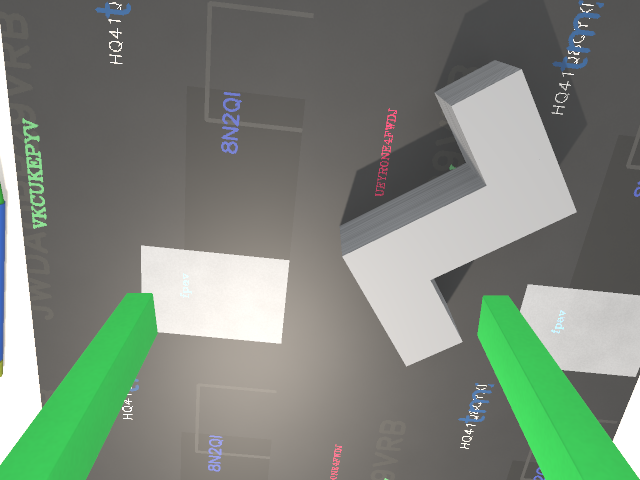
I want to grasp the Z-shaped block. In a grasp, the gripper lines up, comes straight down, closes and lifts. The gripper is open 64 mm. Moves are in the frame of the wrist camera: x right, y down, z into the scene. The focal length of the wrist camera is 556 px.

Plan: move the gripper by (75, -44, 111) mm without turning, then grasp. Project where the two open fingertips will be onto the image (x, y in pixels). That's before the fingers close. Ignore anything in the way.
(427, 166) and (588, 167)

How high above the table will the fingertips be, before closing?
21 mm

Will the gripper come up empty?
No

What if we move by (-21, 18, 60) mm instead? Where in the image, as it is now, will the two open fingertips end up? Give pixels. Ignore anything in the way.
(143, 348) and (353, 349)

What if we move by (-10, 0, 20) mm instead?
(136, 302) and (411, 304)

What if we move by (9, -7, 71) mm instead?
(248, 264) and (444, 265)
